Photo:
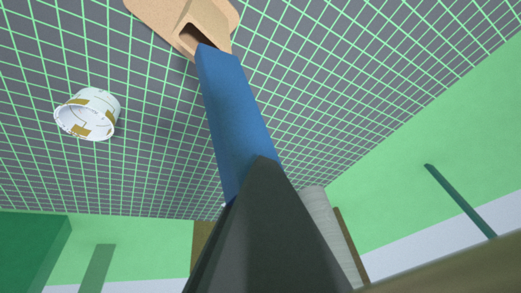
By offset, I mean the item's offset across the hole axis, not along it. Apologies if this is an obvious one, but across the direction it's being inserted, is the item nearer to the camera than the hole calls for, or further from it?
further

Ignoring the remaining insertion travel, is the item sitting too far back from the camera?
Yes.

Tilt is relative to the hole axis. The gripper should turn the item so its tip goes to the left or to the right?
So the tip goes to the right.

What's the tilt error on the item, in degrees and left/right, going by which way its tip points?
12° left

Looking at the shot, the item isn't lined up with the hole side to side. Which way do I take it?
Left

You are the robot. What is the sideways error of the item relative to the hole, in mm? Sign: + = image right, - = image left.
+8.7 mm

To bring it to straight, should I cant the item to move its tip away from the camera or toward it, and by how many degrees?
Tip away from the camera, 8°

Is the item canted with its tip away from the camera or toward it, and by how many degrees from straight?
Tip toward the camera, 8°

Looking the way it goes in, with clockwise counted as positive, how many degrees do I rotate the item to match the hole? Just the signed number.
+19
